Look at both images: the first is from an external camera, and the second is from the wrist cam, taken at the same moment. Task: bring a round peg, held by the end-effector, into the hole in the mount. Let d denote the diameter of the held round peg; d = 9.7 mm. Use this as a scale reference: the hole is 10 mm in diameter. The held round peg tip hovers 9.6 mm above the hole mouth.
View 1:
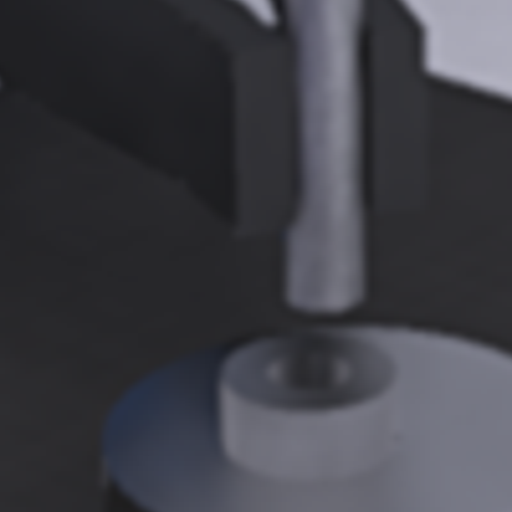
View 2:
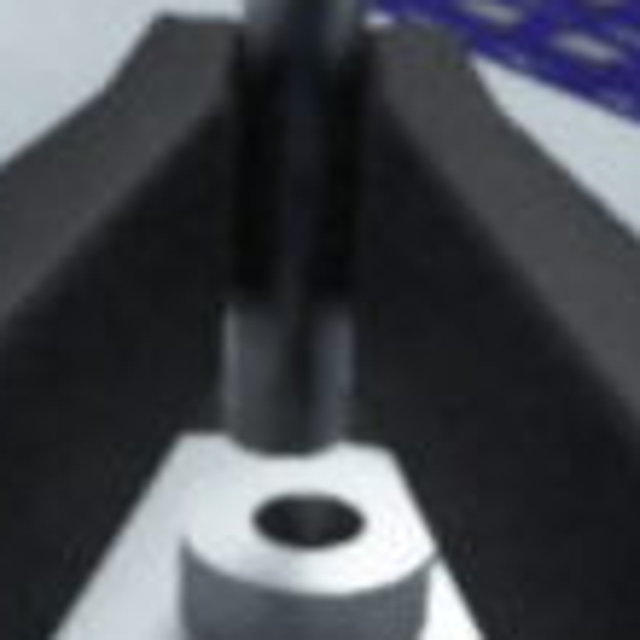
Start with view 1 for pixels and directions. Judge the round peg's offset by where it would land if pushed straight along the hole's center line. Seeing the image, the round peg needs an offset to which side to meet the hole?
The left
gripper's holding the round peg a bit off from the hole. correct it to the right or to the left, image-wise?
to the left
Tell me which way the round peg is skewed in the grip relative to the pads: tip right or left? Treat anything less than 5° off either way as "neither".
neither
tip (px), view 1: (324, 293)
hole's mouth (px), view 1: (309, 371)
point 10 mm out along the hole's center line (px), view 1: (308, 297)
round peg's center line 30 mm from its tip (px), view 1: (320, 62)
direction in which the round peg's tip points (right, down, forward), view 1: [0.04, 0.91, 0.42]
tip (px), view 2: (284, 431)
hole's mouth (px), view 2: (309, 521)
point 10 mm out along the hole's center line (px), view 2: (315, 420)
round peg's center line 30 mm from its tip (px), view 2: (302, 91)
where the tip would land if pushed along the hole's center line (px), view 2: (278, 527)
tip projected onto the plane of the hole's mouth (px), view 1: (325, 363)
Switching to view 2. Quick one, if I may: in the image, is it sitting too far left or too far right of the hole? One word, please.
left
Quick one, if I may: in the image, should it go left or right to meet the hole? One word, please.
right
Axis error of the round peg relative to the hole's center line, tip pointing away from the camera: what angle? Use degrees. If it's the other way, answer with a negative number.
0.0
